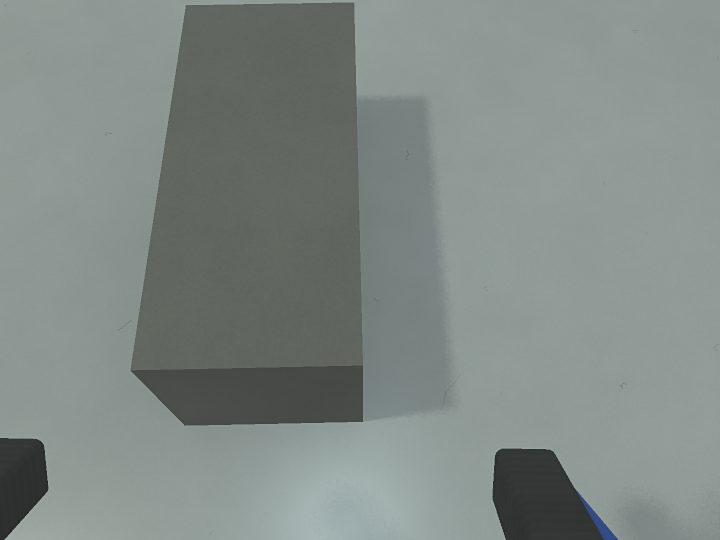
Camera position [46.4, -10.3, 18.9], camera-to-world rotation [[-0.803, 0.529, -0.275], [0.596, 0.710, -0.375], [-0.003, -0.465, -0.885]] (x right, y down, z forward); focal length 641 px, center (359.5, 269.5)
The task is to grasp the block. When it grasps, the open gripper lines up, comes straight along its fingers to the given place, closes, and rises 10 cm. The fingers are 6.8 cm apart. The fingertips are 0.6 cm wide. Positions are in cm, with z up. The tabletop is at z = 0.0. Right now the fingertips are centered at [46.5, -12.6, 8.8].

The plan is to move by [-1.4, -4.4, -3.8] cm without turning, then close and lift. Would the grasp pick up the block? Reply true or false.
true
